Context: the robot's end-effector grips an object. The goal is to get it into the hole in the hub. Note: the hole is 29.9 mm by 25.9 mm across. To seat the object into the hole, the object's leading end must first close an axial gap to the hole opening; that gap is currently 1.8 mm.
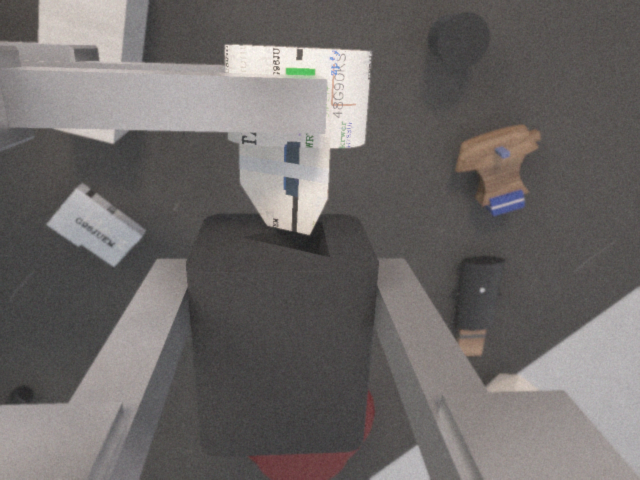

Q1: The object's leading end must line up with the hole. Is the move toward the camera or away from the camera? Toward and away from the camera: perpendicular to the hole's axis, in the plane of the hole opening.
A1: Toward
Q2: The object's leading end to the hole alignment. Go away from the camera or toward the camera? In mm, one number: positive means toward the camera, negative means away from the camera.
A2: 5.3
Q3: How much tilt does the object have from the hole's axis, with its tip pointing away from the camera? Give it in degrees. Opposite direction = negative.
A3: 0
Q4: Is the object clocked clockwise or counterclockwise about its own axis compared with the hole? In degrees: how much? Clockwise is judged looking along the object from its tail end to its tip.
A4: 0°
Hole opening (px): (297, 237)
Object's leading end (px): (294, 225)
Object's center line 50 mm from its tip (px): (298, 58)
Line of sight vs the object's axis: 69°
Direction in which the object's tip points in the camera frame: [-0.04, 0.92, 0.38]
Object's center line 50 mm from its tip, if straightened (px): (296, 58)
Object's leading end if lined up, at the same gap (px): (297, 231)
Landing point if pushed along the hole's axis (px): (294, 231)
